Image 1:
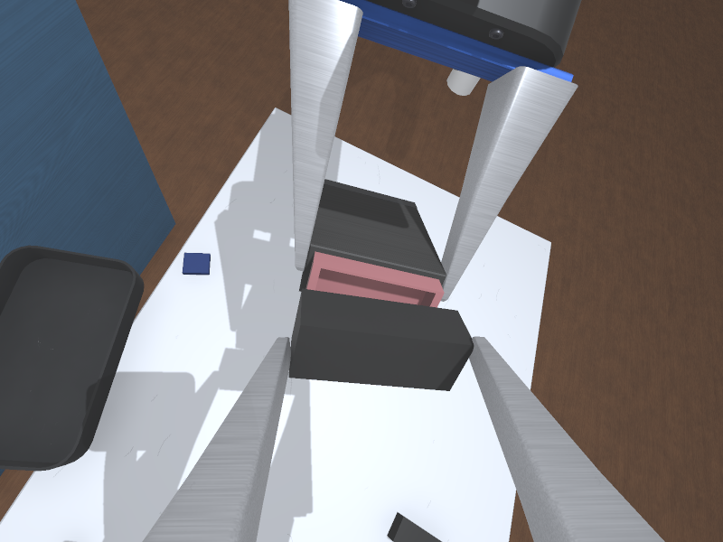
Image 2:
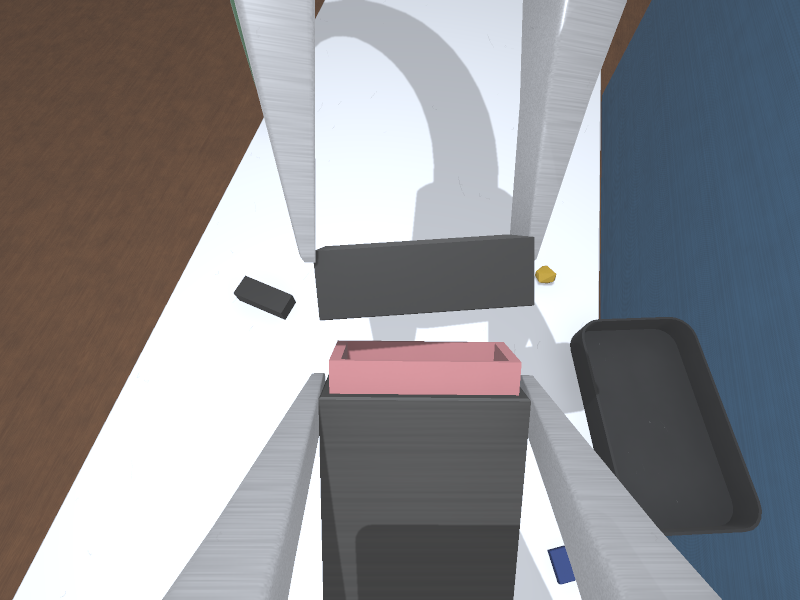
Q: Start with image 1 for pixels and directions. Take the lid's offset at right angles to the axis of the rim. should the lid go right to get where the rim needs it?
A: yes

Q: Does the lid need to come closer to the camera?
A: Yes.

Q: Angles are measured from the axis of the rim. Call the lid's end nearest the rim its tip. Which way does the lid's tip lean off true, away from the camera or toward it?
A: Toward

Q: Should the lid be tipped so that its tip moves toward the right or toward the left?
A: Its tip should move toward the right.

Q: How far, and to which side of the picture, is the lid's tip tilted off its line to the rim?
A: 4° to the left

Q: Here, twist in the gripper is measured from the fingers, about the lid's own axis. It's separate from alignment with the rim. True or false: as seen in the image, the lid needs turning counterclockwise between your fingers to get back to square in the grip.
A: True
